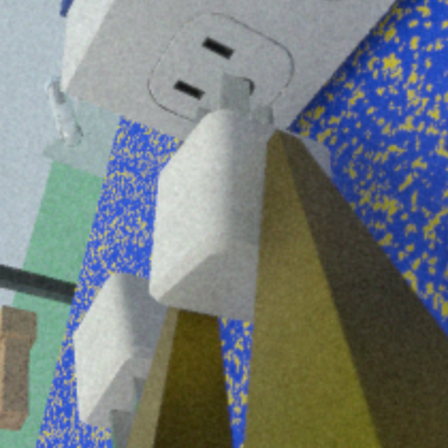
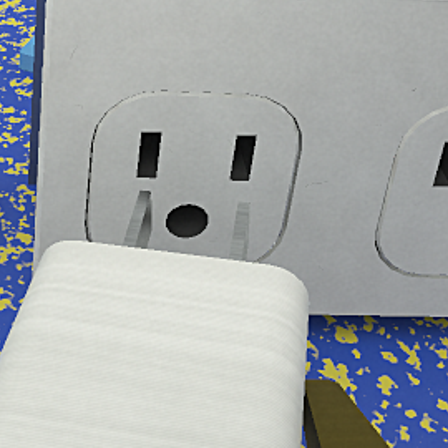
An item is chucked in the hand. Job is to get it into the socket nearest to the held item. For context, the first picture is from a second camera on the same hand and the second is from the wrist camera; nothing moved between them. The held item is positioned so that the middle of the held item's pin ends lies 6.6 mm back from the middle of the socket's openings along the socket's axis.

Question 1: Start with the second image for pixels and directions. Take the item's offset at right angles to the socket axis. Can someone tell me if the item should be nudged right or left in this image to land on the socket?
It should be nudged right.

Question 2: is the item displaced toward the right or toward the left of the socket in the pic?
toward the left

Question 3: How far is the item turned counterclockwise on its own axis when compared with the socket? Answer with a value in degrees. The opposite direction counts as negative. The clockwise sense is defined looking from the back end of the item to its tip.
6

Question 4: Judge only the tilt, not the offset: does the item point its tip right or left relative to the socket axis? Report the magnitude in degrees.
Right, 15°

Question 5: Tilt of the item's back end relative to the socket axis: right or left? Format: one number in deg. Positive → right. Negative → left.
-15

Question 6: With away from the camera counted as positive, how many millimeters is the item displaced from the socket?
4.2 mm

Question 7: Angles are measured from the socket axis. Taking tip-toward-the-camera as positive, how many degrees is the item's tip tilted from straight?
-4 degrees

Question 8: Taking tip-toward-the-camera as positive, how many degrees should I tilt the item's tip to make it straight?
4 degrees
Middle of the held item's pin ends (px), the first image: (241, 102)
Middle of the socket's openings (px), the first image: (221, 78)
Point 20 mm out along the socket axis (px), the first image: (233, 132)
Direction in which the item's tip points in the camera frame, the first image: [0.02, -0.85, 0.52]
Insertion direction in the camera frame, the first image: [-0.12, -0.71, 0.69]
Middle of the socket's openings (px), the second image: (191, 187)
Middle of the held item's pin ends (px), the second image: (194, 245)
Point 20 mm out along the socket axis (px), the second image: (211, 296)
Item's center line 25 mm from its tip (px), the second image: (160, 399)
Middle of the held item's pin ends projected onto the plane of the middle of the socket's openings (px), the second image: (188, 212)
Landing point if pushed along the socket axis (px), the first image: (237, 85)

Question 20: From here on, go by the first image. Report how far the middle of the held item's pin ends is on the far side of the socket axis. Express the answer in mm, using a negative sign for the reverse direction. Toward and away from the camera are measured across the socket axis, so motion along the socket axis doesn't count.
3.0

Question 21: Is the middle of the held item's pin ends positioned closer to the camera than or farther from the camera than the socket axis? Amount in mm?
Farther, 3.0 mm
